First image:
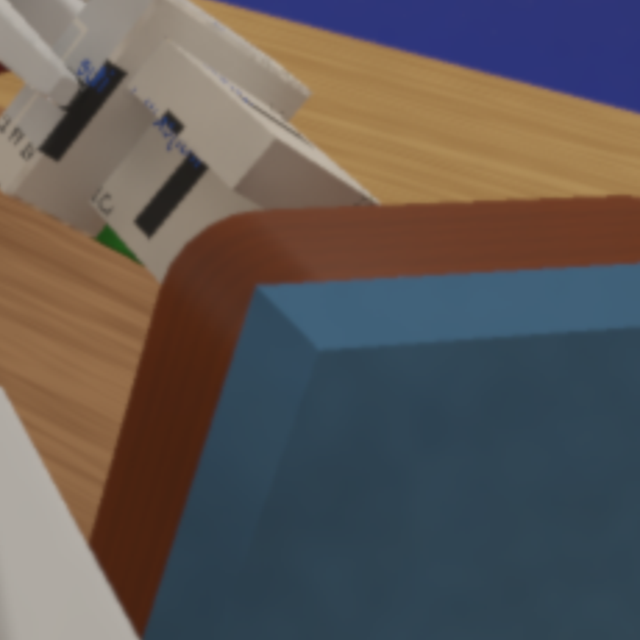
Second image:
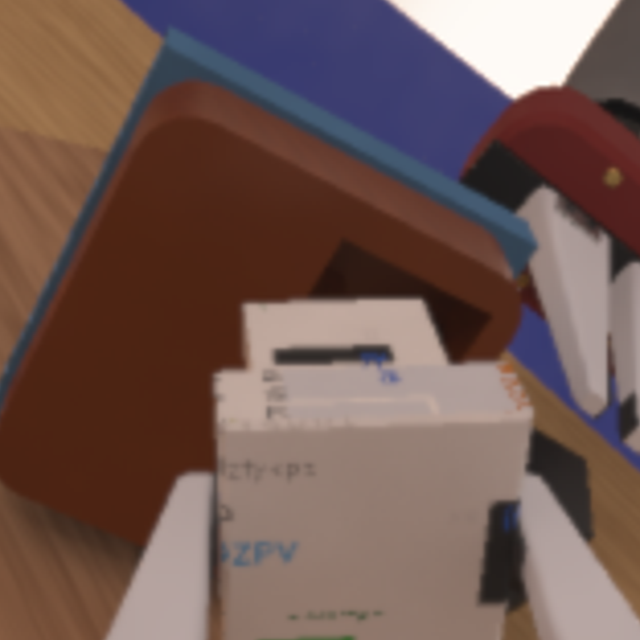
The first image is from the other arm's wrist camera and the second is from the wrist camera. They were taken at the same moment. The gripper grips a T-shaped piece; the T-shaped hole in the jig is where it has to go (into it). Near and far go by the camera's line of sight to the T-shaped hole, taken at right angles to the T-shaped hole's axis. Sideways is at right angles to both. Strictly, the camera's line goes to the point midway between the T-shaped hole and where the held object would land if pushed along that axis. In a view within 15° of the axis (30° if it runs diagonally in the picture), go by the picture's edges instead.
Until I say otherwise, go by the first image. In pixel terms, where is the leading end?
(268,250)
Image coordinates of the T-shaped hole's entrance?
(283,365)
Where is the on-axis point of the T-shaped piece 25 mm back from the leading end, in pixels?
(192,173)
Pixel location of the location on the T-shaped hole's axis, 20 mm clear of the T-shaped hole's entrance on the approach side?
(217,295)
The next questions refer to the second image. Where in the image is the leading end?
(330,379)
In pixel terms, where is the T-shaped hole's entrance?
(373,346)
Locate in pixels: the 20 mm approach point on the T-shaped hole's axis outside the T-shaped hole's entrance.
(381,396)
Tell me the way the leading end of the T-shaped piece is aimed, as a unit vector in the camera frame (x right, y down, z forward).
[-0.07, -0.54, 0.84]
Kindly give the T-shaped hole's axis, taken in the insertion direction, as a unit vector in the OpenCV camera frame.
[0.00, -0.56, 0.83]
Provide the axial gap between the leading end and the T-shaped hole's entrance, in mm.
28.4
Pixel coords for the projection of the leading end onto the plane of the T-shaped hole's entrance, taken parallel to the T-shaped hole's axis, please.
(324,308)
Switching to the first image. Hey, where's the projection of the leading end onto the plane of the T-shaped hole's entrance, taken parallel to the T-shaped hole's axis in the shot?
(366,344)
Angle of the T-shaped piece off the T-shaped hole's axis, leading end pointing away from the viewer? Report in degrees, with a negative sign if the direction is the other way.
+4.1
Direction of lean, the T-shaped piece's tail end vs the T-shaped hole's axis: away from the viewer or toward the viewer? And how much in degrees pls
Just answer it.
4.1° toward
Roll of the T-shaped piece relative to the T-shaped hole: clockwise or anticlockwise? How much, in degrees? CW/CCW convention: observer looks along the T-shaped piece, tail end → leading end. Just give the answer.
28.5° anticlockwise
